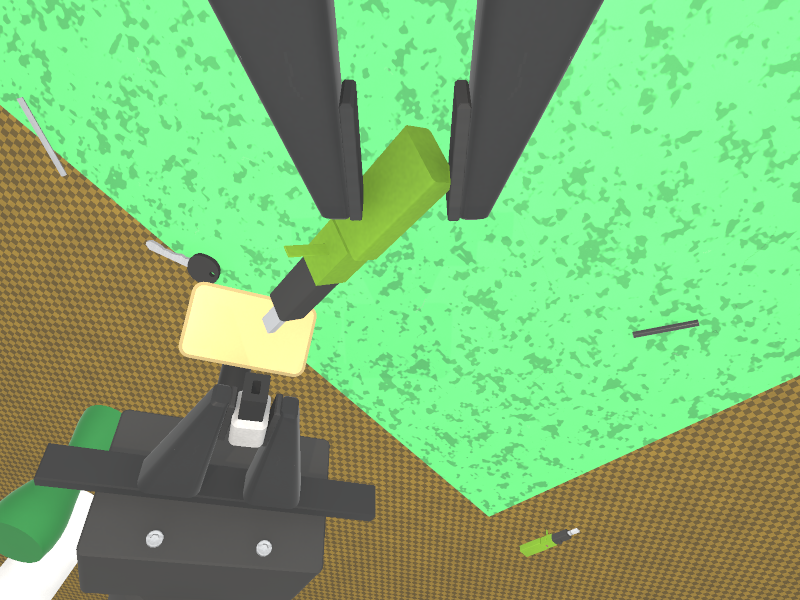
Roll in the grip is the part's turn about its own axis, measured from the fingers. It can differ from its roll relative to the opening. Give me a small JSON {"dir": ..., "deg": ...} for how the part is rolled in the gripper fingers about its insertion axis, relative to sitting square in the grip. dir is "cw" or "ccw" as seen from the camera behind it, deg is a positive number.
{"dir": "ccw", "deg": 31}
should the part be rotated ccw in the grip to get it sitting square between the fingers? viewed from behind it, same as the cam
no
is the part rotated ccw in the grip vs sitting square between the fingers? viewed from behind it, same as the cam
yes
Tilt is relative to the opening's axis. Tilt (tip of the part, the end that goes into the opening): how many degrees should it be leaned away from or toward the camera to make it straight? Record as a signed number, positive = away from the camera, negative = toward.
-5°
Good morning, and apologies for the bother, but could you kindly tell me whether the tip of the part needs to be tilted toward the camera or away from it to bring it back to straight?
Toward
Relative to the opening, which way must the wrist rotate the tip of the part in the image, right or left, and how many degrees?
Right, 19 degrees
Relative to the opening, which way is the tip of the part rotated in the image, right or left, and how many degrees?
Left, 19 degrees
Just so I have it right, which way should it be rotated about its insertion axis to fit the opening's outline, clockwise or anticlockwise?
Clockwise
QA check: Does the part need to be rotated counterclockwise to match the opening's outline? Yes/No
No
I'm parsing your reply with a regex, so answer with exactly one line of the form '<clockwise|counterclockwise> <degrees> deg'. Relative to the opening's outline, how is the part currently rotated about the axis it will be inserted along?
counterclockwise 31 deg
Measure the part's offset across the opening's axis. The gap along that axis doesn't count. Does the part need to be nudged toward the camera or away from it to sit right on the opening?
Away from it
